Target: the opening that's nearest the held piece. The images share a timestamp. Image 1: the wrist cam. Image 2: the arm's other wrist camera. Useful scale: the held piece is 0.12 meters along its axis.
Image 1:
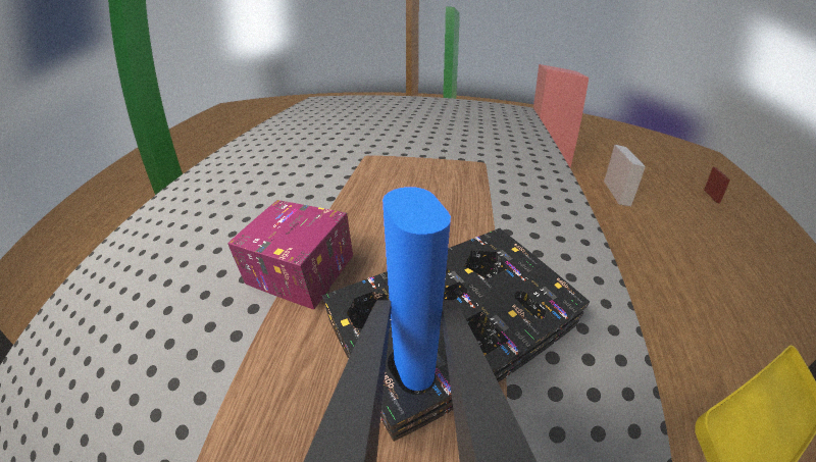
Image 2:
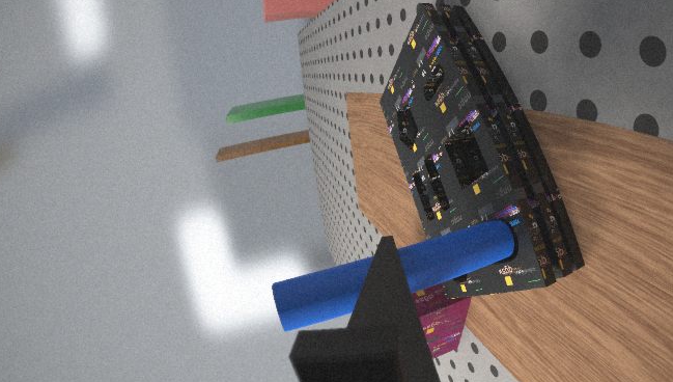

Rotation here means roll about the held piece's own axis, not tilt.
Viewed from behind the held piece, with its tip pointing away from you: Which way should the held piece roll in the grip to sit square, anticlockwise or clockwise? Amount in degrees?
Clockwise, 20°
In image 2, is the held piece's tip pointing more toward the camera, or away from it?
Away
